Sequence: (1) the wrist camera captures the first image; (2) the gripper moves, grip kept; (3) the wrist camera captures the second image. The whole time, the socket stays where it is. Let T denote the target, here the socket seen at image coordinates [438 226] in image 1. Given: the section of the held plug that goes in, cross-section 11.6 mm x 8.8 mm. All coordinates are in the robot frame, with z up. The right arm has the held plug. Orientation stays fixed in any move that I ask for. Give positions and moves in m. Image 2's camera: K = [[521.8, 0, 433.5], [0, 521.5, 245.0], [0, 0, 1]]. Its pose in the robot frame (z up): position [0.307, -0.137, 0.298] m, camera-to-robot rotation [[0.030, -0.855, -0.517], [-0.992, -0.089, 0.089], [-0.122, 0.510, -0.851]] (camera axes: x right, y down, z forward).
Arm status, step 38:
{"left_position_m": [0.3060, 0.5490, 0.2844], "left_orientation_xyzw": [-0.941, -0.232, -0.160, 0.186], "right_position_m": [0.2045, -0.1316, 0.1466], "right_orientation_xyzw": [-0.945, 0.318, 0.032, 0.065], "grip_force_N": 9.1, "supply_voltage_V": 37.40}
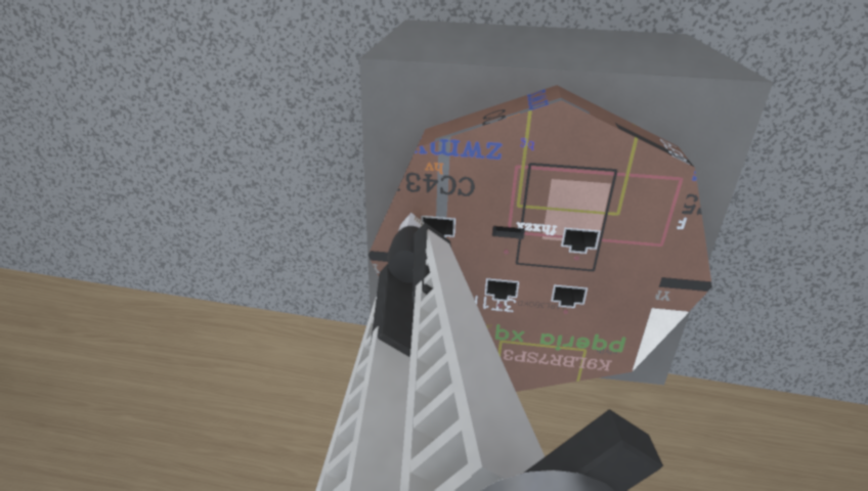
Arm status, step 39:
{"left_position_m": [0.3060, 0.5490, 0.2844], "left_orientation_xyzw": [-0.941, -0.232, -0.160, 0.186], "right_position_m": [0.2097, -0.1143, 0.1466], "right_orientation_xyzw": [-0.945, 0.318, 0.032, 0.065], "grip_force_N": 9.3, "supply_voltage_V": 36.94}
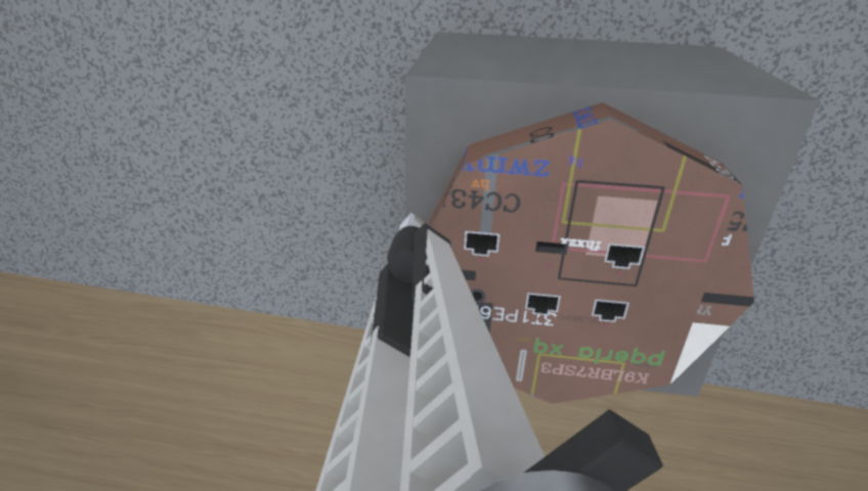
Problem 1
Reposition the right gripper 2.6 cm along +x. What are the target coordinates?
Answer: [0.2357, -0.1143, 0.1466]
